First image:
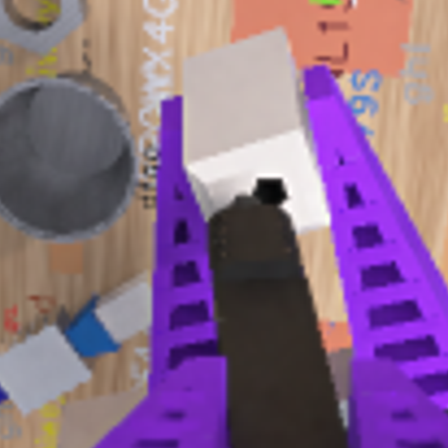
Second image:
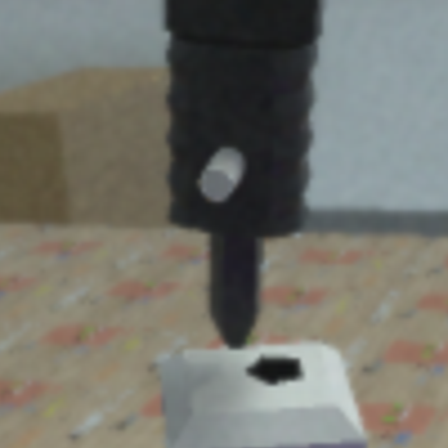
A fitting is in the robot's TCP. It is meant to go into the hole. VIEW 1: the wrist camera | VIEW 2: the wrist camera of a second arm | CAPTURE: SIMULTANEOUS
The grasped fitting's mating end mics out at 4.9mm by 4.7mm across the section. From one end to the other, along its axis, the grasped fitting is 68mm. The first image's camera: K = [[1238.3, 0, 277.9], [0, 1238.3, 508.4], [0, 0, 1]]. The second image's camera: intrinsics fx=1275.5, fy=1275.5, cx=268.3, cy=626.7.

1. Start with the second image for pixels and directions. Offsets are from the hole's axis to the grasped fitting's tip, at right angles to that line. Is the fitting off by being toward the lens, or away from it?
Away from the lens, 1.1 mm.

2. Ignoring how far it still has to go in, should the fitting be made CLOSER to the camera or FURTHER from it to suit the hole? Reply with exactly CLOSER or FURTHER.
CLOSER

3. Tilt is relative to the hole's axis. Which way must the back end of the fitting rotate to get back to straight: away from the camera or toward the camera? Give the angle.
Toward the camera, 3°

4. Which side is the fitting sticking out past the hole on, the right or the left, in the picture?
left

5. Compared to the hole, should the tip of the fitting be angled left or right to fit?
Right.
